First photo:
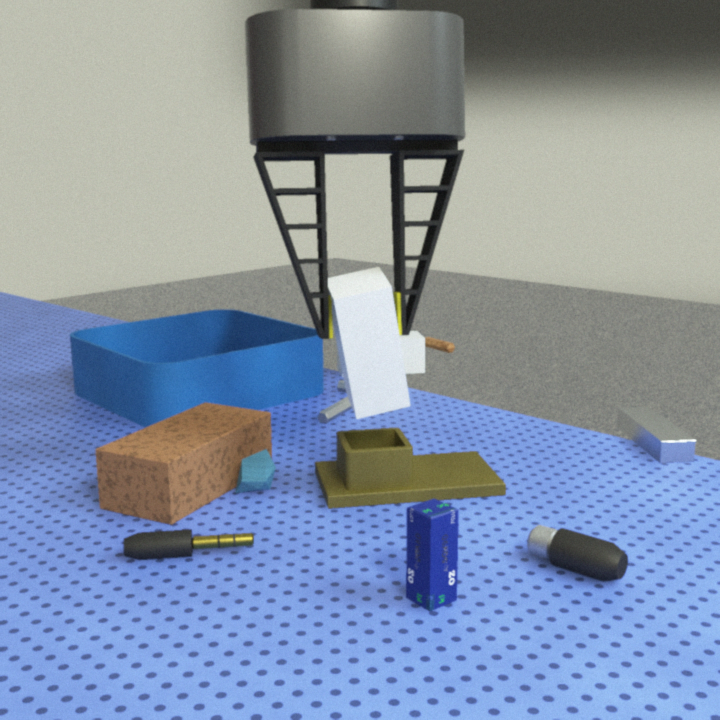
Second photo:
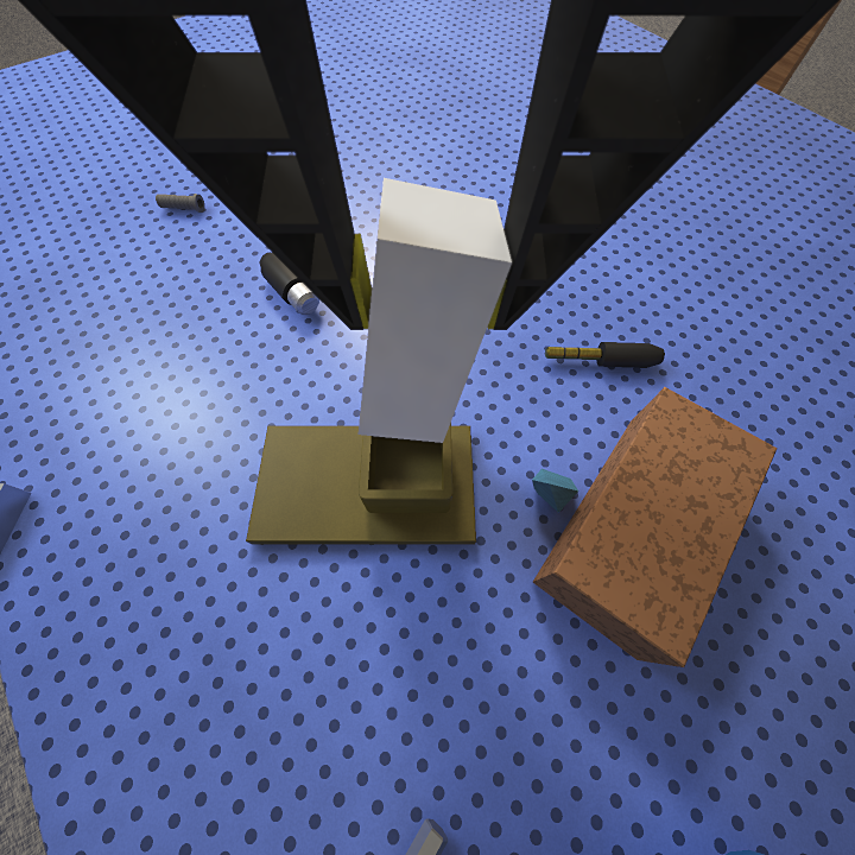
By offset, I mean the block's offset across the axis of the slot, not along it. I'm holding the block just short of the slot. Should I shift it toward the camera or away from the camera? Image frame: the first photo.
I should shift it away from the camera.

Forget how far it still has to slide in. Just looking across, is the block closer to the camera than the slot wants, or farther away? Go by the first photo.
closer

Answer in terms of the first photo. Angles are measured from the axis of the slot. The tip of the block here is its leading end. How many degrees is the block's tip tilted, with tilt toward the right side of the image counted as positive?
9°

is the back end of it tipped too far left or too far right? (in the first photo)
left

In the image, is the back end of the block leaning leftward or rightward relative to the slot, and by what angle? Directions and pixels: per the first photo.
Leftward, 9°

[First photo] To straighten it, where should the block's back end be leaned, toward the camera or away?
It should be leaned away from the camera.

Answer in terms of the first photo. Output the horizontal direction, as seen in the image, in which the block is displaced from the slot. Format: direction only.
right
